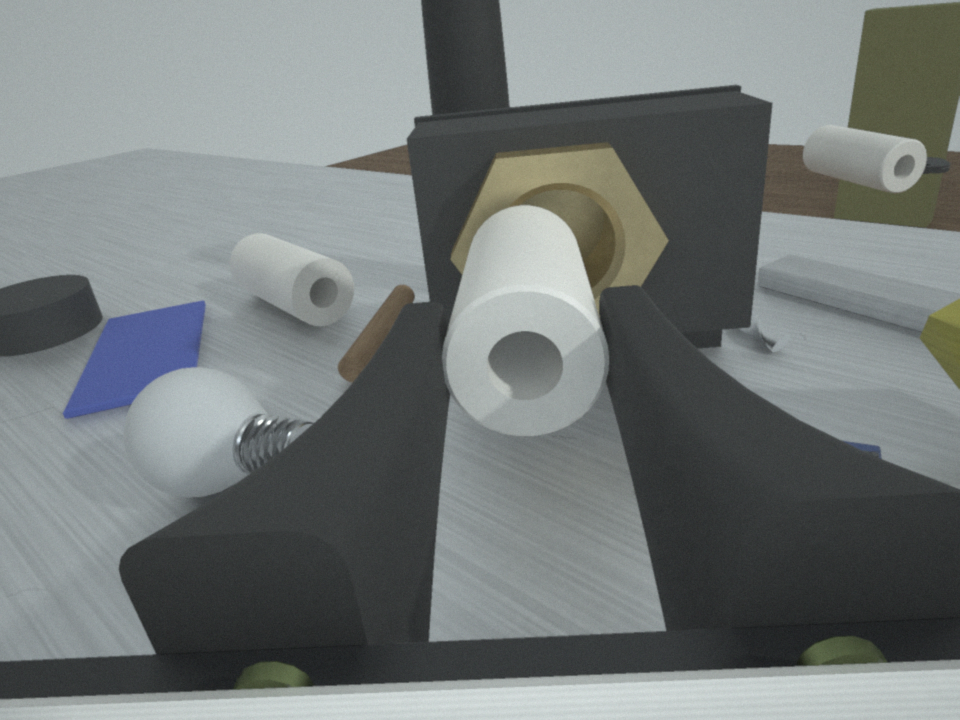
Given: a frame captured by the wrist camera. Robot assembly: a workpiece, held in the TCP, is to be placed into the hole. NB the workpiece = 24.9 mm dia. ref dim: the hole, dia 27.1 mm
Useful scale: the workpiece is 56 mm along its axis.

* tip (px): x=523, y=261
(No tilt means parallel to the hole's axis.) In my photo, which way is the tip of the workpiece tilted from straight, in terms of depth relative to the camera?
Away from the camera
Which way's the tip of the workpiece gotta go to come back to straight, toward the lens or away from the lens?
Toward
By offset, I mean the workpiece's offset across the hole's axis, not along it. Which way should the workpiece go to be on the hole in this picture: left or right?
right
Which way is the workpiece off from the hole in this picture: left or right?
left
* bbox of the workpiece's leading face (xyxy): [468, 205, 579, 312]
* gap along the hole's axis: 6.1 mm
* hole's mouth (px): x=558, y=250
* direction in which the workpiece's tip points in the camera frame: [0.06, -0.41, 0.91]
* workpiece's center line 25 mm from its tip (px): x=524, y=297
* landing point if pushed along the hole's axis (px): x=523, y=252
